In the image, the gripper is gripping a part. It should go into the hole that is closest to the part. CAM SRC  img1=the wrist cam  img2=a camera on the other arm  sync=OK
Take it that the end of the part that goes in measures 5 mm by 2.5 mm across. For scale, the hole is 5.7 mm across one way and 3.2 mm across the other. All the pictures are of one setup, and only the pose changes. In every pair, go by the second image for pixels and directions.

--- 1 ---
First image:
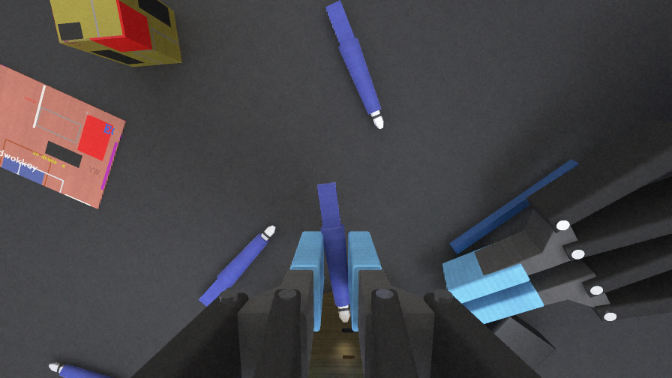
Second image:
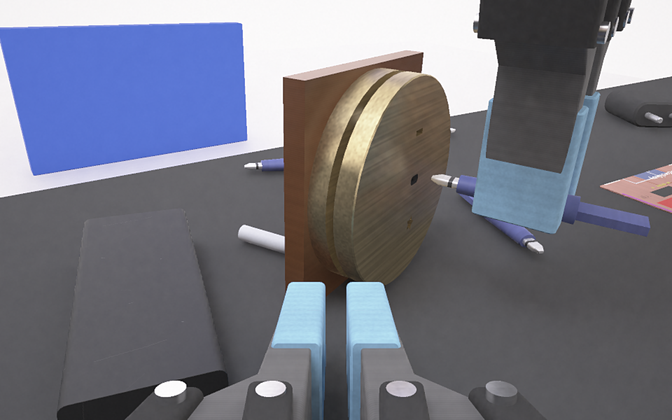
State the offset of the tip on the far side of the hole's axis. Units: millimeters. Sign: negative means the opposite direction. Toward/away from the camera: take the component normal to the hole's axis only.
0.4

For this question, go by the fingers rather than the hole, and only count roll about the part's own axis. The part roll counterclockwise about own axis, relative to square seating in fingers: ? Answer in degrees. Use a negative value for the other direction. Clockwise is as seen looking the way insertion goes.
0

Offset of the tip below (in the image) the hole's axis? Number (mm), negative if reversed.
-2.1
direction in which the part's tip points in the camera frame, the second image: [-0.90, -0.24, 0.36]
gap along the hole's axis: 5.8 mm

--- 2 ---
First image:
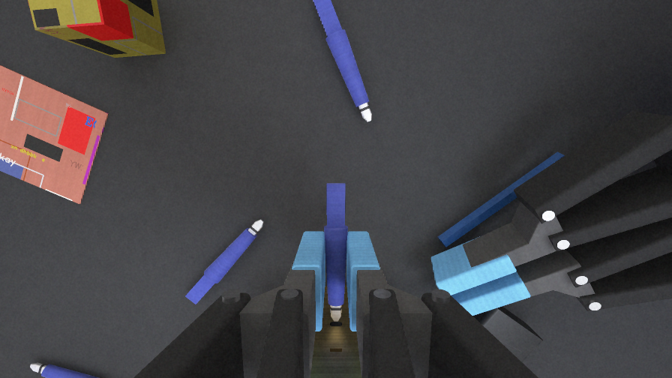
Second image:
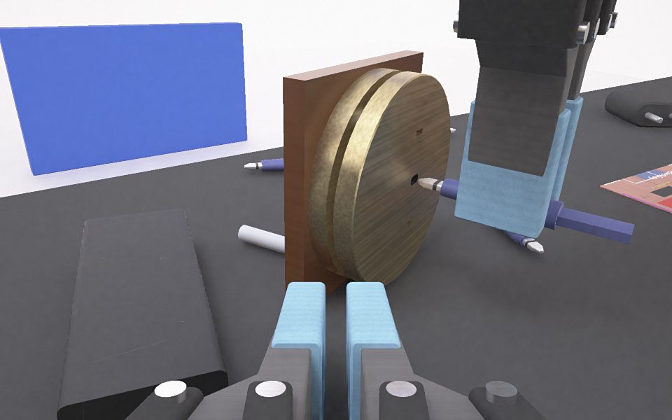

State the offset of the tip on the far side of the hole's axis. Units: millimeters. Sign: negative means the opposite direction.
0.0

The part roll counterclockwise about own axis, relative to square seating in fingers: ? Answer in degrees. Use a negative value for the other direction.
0

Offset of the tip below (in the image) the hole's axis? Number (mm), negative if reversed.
0.0
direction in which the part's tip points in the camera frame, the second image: [-0.84, -0.26, 0.48]
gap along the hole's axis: 1.7 mm

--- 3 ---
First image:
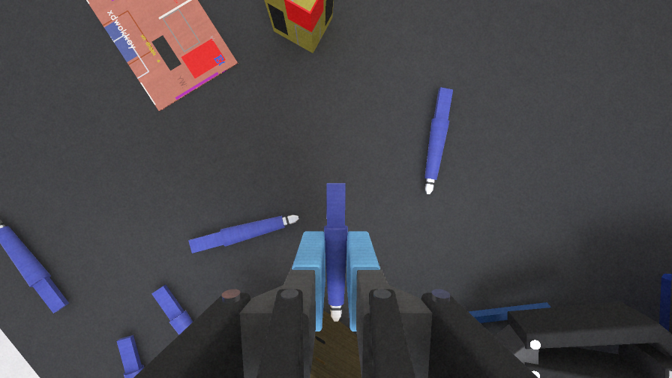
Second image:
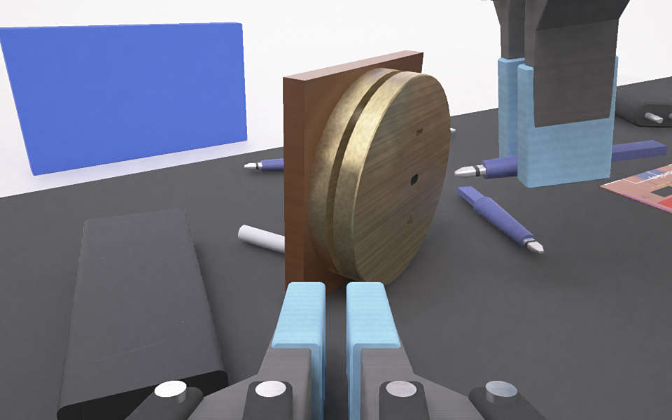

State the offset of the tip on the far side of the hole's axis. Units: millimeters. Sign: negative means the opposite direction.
-1.8

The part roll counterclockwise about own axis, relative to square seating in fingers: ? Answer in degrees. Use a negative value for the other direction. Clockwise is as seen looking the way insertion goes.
-1

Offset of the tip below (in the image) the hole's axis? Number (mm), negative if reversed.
-5.1
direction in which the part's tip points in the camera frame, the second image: [-0.99, 0.13, 0.06]
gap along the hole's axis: 13.7 mm

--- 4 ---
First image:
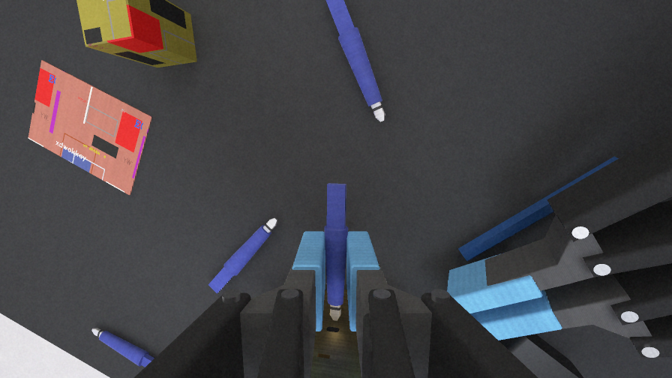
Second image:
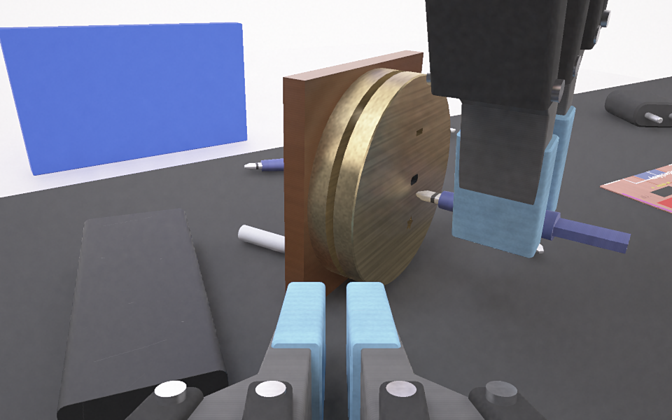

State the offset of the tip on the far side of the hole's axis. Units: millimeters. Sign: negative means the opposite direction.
1.9

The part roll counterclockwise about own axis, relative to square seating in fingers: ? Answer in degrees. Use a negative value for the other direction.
-13

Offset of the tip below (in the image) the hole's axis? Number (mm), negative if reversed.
4.3
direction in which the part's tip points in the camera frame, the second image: [-0.83, -0.23, 0.51]
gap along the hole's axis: 1.7 mm
